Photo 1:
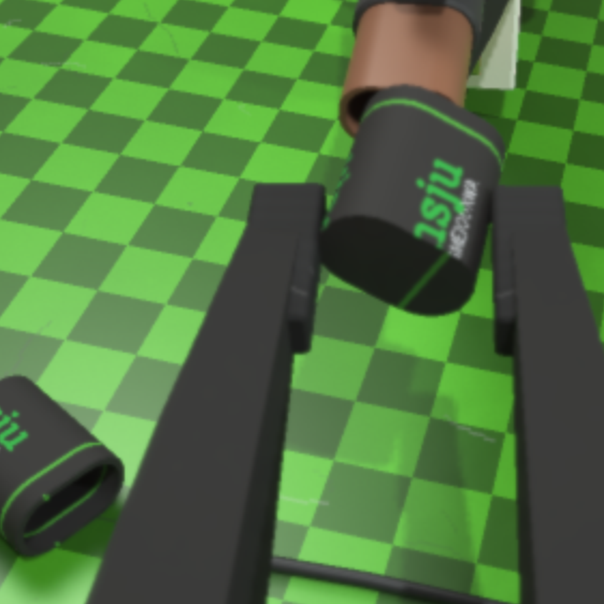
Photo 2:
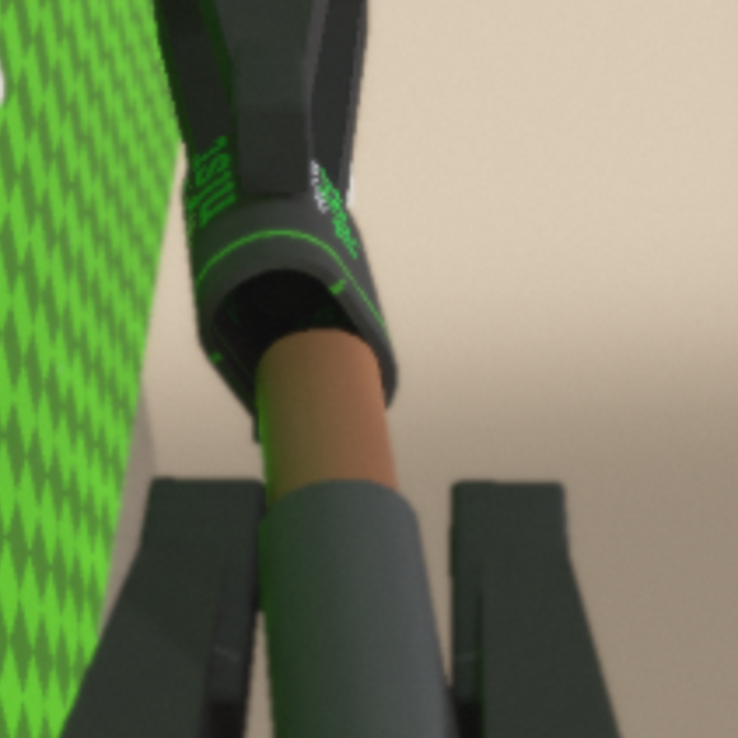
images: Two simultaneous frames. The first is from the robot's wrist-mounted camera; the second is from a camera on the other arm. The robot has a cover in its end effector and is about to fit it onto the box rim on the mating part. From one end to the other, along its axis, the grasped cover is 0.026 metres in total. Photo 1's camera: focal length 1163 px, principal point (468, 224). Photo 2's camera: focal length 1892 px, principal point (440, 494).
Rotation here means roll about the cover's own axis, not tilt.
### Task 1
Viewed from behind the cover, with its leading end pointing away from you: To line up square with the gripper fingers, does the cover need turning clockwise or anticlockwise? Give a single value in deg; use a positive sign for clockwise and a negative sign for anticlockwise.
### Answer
-28.2
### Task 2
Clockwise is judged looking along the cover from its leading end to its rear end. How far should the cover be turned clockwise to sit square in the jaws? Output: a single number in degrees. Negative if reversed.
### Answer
28.2
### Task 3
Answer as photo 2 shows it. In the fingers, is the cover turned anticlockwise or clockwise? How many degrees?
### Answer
28.2° anticlockwise
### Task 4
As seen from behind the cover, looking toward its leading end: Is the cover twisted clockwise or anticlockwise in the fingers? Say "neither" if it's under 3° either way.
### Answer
Clockwise
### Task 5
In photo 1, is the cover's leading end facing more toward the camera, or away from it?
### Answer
Away
